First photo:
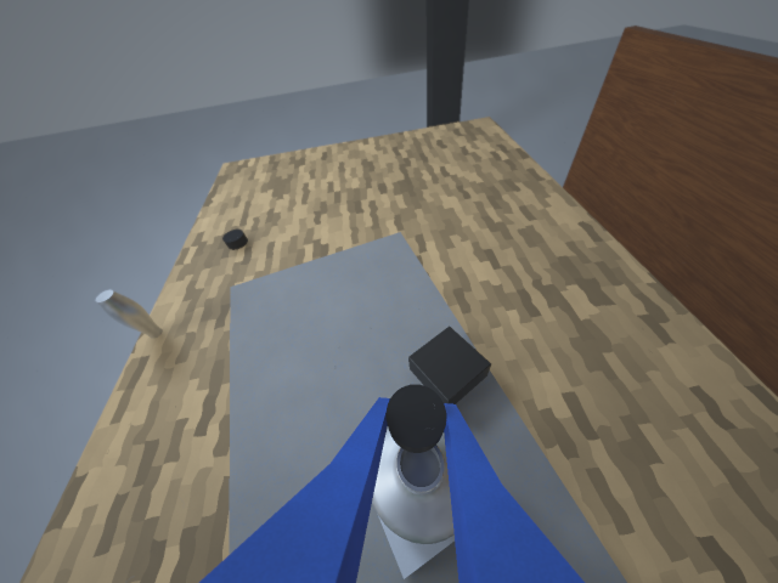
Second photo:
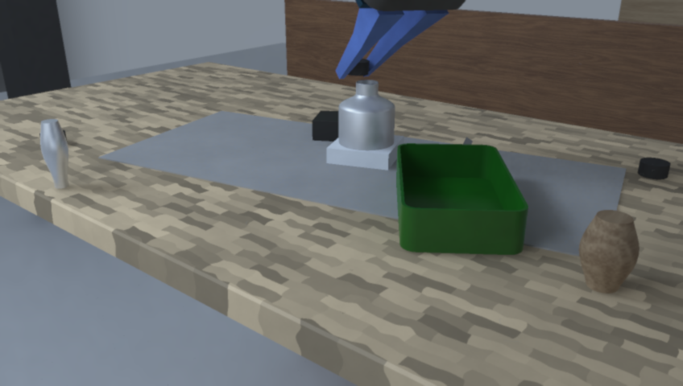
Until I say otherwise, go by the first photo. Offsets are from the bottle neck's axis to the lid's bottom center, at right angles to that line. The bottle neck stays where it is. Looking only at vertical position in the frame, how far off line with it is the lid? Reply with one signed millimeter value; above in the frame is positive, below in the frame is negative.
+17.2 mm
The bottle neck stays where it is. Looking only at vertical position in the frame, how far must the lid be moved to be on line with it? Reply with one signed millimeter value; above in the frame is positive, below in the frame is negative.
-17.2 mm
